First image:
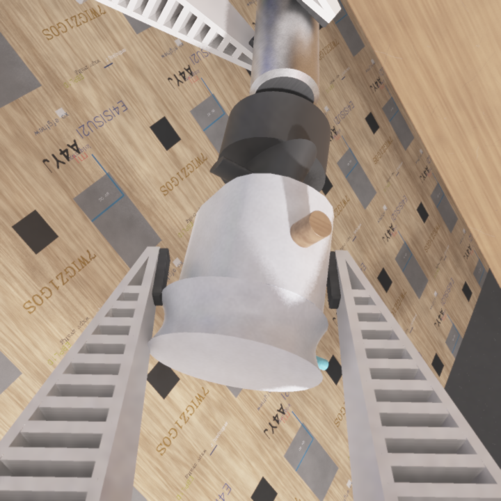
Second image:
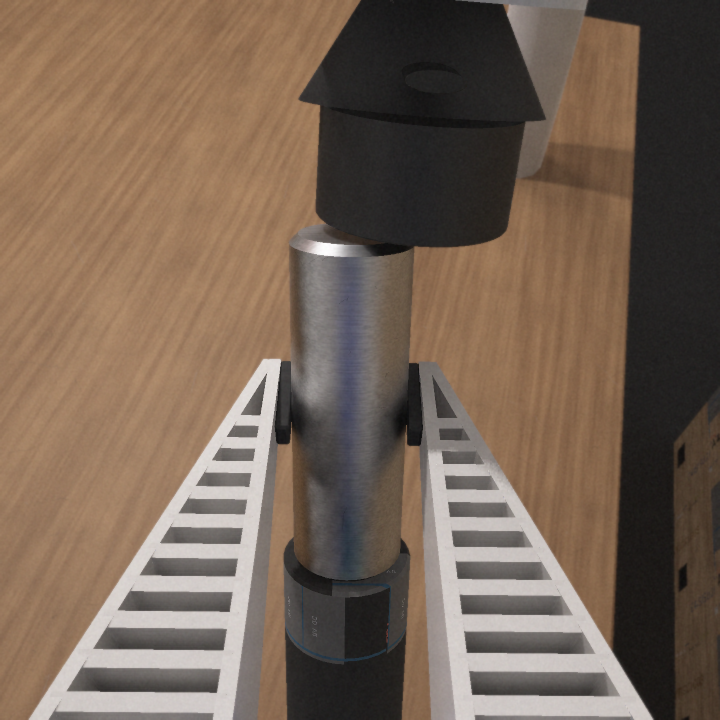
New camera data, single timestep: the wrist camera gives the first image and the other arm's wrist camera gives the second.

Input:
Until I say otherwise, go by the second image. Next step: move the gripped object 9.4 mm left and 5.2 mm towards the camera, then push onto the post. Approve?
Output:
Not yet. Swing the gripped object's tail end 3° left and 6° away from the camera, pivoting on its leading end. Then make that move, and slide it straight on.
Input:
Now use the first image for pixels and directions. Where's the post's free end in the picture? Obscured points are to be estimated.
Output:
[284, 99]
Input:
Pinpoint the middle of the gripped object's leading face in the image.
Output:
[279, 130]
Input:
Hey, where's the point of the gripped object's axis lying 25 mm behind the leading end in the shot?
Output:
[266, 197]
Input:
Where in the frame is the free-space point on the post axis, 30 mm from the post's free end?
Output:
[280, 185]
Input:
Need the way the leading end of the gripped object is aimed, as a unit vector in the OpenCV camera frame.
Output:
[0.17, -0.86, 0.47]
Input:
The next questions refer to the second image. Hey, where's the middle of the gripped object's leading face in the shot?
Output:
[411, 216]
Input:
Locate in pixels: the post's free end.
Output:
[351, 233]
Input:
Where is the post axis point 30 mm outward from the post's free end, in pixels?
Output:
[355, 24]
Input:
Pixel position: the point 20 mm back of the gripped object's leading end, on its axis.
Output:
[424, 87]
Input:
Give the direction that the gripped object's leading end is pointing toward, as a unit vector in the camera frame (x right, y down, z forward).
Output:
[-0.07, 0.89, 0.46]
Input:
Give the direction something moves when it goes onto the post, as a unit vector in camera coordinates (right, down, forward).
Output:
[-0.02, 0.93, 0.37]
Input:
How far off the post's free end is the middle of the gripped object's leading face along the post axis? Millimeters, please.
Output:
1.9 mm
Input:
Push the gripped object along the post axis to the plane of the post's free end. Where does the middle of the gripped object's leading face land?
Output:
[410, 228]
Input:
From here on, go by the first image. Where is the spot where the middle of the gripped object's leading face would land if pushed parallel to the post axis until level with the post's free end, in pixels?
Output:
[279, 125]
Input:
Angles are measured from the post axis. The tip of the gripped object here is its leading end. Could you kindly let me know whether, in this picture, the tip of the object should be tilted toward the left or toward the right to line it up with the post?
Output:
The tip should be tilted toward the left.
